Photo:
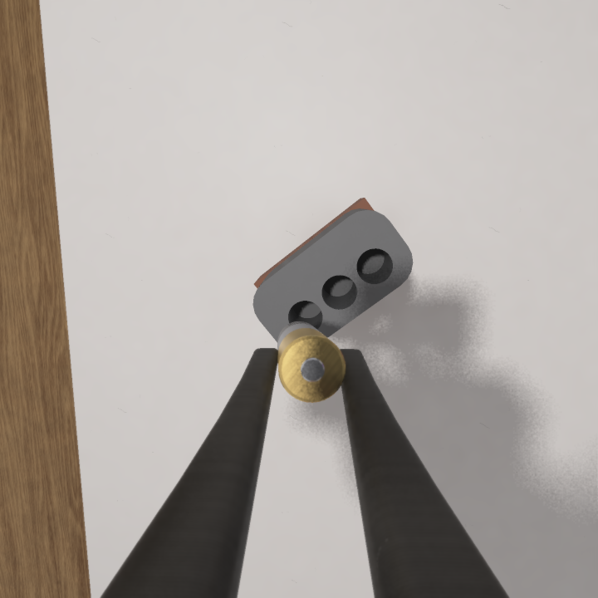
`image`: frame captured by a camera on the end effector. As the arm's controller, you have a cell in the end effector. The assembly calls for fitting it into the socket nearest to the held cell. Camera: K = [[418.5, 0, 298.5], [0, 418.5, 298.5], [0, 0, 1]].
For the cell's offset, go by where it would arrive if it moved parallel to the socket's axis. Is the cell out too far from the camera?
No

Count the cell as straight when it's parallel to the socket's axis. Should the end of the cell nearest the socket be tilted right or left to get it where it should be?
right

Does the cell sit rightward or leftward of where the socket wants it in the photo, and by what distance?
Leftward, 1 mm

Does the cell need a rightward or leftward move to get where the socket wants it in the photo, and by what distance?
Rightward, 1 mm

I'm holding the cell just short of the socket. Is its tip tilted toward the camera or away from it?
Away from the camera.

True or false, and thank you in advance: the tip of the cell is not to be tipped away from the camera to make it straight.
True

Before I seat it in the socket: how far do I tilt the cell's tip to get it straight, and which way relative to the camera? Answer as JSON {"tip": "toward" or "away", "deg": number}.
{"tip": "toward", "deg": 13.6}
